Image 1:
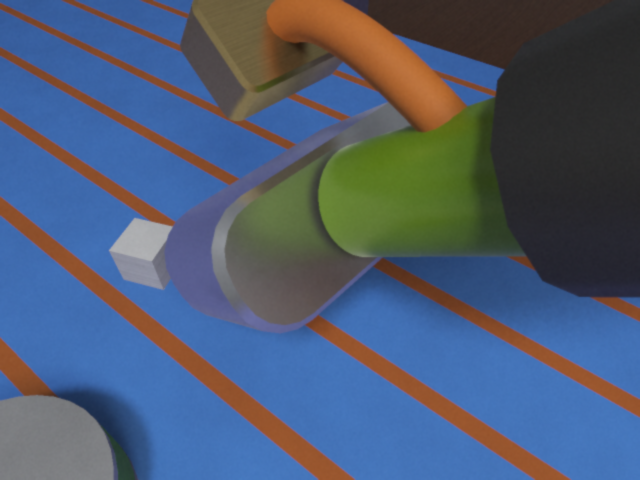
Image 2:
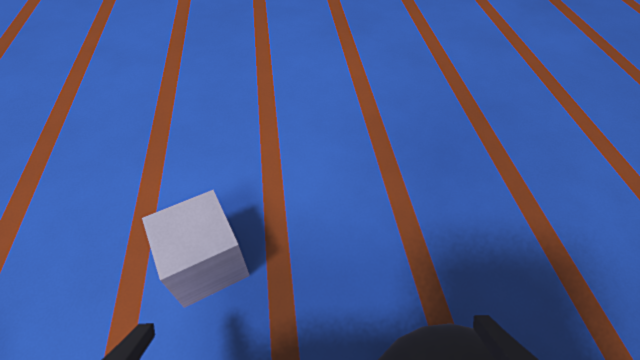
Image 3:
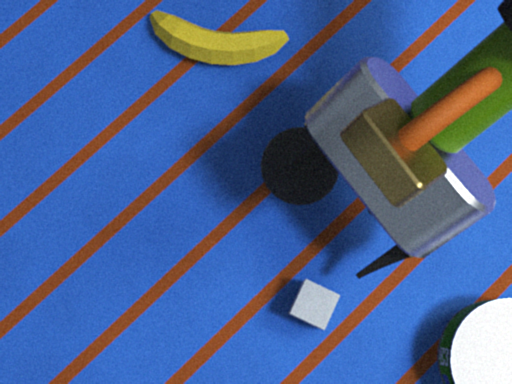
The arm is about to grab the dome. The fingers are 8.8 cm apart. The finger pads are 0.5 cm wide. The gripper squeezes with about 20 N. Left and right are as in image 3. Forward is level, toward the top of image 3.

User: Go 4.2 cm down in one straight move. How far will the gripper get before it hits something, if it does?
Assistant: About 1.0 cm
